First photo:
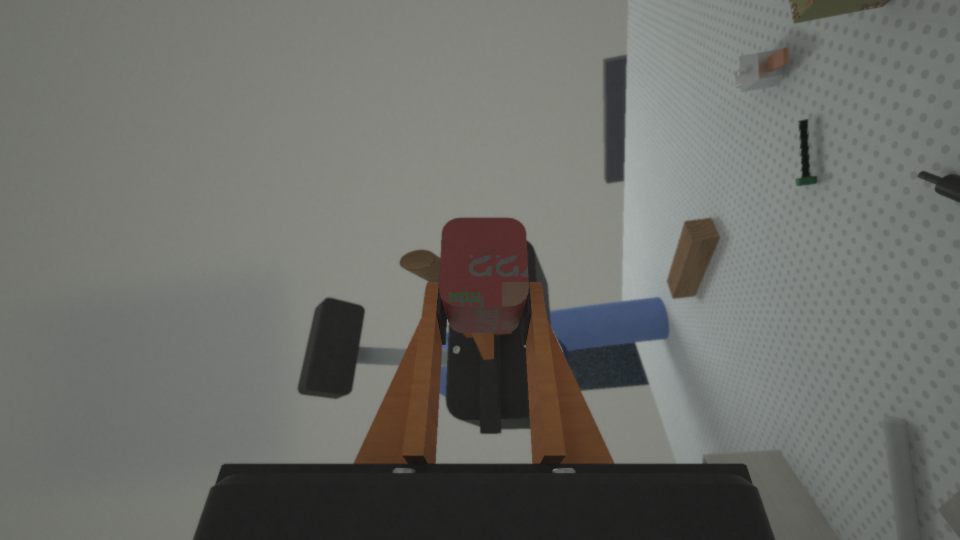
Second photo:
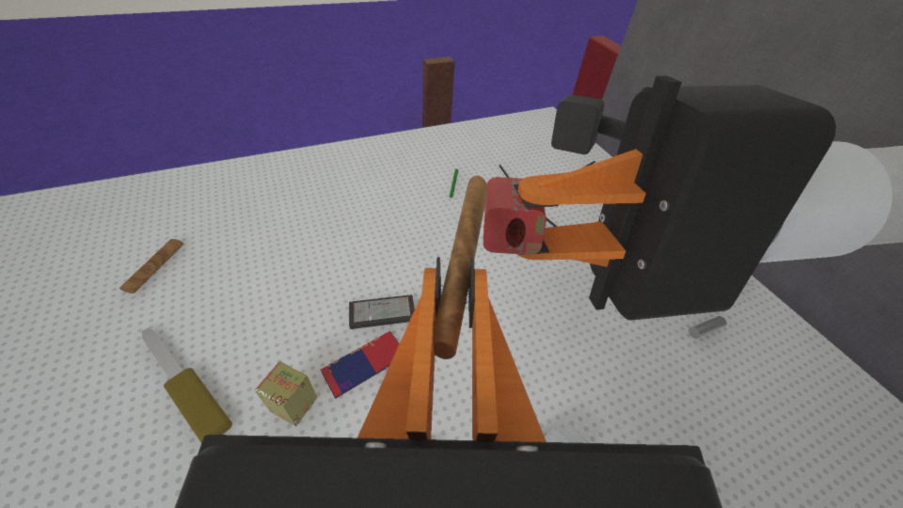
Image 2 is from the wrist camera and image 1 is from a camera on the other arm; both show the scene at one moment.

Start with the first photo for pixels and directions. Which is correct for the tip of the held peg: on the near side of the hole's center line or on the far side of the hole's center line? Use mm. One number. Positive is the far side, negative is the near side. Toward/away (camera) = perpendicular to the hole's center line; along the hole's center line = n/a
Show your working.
The first photo: tip at (416, 259), hole at (483, 297)
The second photo: tip at (477, 188), hole at (515, 233)
Let g be the gap along the axis, d the offset away from the first photo's camera, and s the offset to the right in the first photo
s ≈ -22.3 mm
In the first photo it looks -15.3 mm out along the axis: 0.32 g - 0.92 d - 0.22 s = -15.3
In the second photo it looks -19.6 mm out along the axis: 0.56 g - 0.32 d + 0.76 s = -19.6
Solving: g = 9.8 mm, d = 25.4 mm
Answer: +25.4
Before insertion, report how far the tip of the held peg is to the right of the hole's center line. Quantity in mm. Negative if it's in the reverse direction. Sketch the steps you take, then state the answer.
Tip at (416, 259), hole at (483, 297)
Gap along the axis ≈ 9.4 mm
Pushed straight in, it lands at (413, 250)
Its miss has a component of 59.3 px left
Scale that way ≈ 2.66 px/mm
Offset = 59.3 / 2.66 = 22.3 mm
Answer: -22.3
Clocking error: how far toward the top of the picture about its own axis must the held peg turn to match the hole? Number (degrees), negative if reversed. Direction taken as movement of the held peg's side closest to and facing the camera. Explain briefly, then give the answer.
Across its tip, its midline runs from (416, 269) to (416, 250)
Matched to the hole, that would run from (416, 269) to (416, 250)
So it's rolled about 0°
Answer: 0
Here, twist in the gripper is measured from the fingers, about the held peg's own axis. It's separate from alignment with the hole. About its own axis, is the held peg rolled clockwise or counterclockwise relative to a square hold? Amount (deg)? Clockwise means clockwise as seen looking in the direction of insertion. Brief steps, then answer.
Across its tip, its midline runs from (416, 269) to (416, 250)
Square in the fingers, that would run from (416, 268) to (416, 250)
So it's rolled about 2° counterclockwise
Answer: Counterclockwise, 2°
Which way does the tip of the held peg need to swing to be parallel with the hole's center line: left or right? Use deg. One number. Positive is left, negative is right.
-20
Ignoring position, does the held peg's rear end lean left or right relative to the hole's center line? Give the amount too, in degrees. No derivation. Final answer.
Right, 20°
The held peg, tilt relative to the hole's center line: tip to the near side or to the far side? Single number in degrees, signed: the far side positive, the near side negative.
-2
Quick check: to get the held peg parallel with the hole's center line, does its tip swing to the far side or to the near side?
Far side
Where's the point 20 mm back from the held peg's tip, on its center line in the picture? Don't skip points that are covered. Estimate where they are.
(437, 272)
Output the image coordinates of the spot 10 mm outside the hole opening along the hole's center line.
(483, 305)
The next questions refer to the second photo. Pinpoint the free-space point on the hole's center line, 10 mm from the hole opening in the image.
(516, 245)
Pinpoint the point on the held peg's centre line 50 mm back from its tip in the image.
(455, 292)
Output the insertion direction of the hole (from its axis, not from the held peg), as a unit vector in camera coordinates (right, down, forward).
[0.09, -0.59, 0.80]
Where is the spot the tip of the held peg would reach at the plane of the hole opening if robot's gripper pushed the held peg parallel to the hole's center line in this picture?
(478, 178)
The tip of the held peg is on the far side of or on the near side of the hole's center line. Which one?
Near side
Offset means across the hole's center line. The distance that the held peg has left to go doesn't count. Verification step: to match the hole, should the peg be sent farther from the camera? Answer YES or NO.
YES
